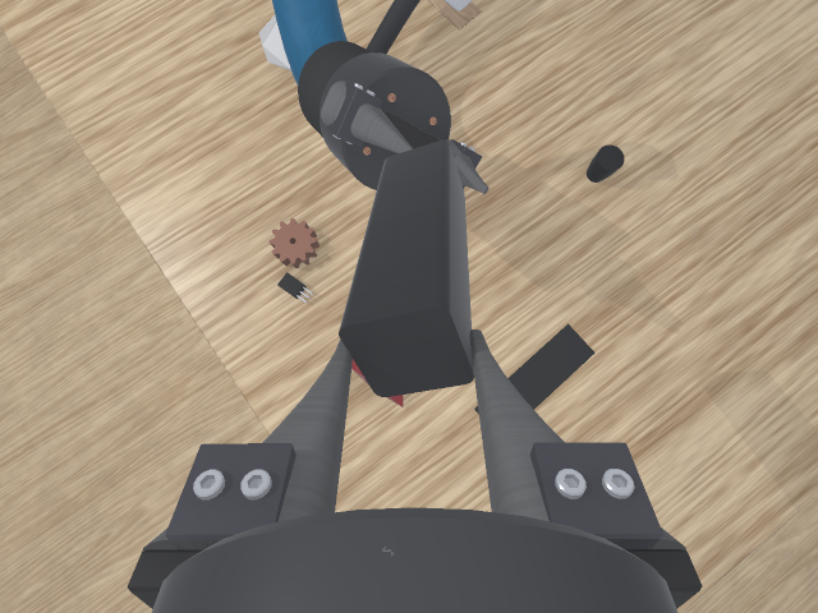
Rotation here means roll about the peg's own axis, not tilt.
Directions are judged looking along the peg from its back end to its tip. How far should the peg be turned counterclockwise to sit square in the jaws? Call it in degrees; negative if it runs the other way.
-19
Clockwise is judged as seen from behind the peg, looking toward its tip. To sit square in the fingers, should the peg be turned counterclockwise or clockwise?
Clockwise
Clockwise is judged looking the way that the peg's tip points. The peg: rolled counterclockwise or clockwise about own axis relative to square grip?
Counterclockwise
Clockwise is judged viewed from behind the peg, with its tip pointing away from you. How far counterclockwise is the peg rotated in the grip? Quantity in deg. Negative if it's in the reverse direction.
19
